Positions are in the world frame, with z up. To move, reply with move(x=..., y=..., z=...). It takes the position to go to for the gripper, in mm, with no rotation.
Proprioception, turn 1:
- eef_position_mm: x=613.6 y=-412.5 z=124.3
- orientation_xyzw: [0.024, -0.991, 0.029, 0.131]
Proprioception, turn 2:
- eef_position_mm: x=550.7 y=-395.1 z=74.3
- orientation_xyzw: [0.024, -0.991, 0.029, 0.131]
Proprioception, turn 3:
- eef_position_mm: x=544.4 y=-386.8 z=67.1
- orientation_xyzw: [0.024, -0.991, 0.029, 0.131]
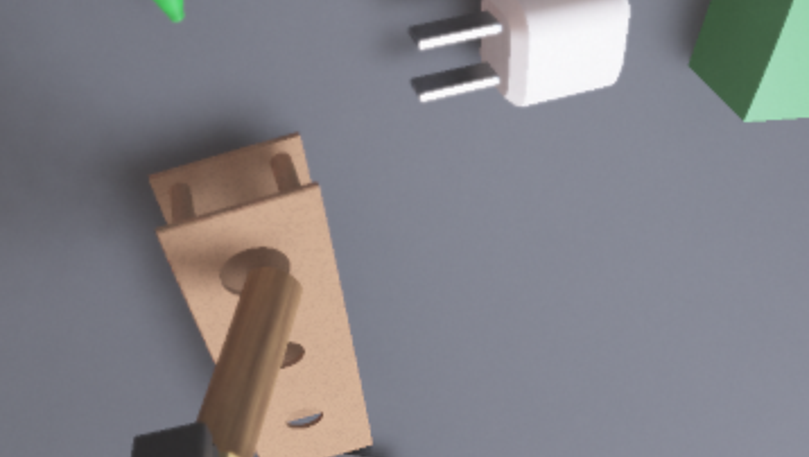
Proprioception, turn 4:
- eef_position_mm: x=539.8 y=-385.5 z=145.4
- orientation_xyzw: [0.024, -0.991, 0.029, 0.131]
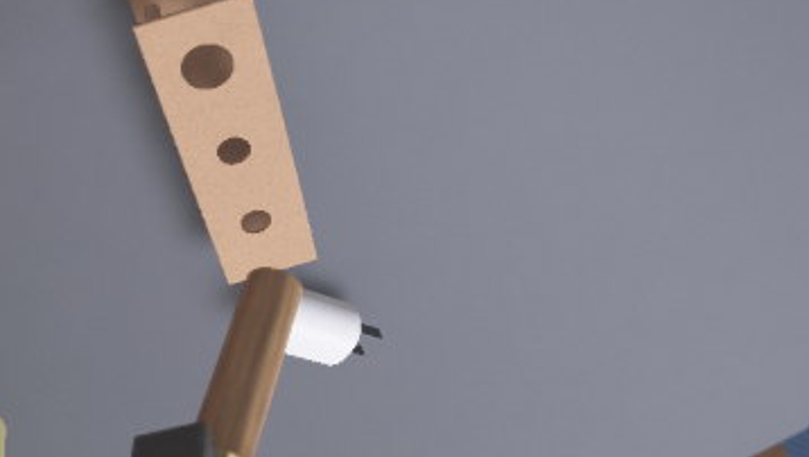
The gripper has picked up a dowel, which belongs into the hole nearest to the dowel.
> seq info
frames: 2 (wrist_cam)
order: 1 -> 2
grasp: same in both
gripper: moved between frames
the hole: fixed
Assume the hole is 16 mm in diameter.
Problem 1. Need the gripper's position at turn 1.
x=613.6 y=-412.5 z=124.3
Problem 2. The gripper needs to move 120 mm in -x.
move(x=419.8, y=-385.5, z=145.4)
